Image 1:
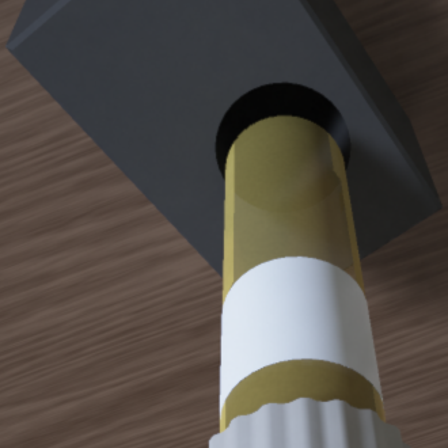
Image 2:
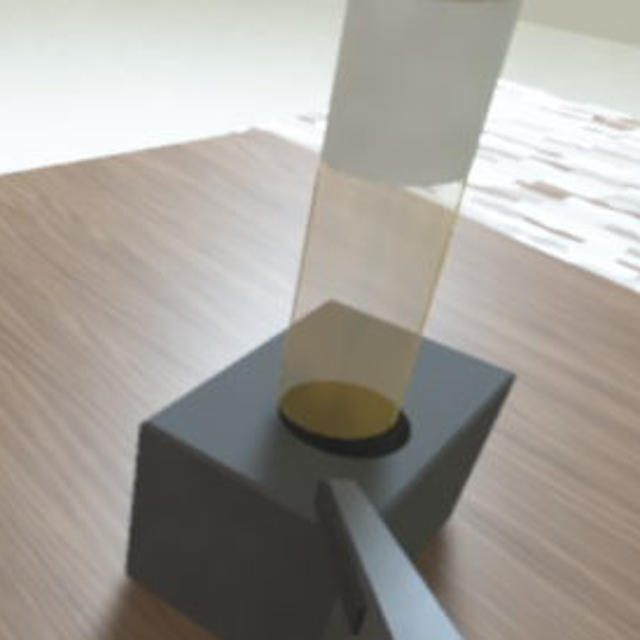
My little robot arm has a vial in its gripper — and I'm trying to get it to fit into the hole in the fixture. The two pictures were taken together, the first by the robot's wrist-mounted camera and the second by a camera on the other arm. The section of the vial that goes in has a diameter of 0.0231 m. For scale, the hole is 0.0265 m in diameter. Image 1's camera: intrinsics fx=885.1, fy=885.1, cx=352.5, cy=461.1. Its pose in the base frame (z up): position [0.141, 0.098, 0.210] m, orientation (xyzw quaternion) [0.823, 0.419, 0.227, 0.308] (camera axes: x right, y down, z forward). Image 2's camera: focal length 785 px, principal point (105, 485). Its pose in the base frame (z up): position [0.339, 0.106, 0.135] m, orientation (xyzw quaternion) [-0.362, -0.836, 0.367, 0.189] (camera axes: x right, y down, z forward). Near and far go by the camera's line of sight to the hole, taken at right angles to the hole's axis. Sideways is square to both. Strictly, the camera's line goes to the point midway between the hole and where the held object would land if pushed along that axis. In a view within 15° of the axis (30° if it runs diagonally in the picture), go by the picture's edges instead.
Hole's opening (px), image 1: (283, 150)
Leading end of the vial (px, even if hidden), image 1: (285, 170)
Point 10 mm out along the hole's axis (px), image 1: (286, 174)
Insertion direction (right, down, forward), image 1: [-0.12, -0.70, 0.71]
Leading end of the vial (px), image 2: (335, 407)
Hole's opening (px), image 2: (343, 417)
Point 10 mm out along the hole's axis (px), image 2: (357, 375)
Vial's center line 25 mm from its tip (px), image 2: (363, 289)
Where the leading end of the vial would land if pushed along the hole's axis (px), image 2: (331, 418)
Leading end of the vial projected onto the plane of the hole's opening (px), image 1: (284, 164)
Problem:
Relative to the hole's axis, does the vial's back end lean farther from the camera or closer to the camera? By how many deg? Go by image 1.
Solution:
2° farther
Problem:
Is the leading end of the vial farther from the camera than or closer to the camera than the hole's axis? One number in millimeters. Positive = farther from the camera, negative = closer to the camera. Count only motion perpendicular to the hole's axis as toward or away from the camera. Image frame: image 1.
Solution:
2.7
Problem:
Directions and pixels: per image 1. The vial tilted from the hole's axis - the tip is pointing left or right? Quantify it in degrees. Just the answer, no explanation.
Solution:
2° right
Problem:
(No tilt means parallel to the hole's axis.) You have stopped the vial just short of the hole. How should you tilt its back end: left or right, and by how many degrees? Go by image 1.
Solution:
Right, 2°
